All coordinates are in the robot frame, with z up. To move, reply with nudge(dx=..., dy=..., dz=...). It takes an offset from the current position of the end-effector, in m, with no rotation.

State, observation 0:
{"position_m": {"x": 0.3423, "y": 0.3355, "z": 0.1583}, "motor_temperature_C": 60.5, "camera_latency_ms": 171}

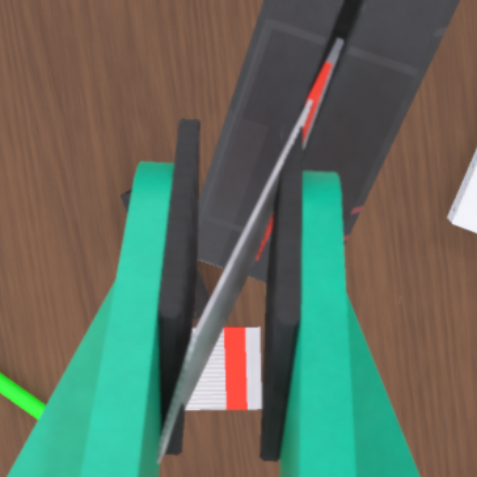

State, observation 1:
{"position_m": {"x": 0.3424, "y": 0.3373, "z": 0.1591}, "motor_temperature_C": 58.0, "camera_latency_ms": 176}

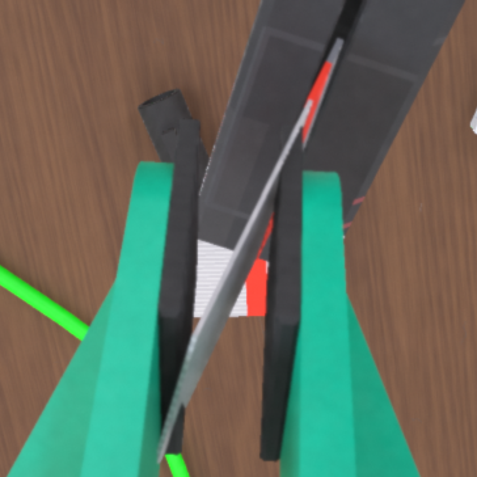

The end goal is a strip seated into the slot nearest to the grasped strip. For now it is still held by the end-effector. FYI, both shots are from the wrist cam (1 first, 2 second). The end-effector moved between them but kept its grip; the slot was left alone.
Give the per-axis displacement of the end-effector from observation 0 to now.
{"x": 0.0001, "y": 0.0018, "z": 0.0008}
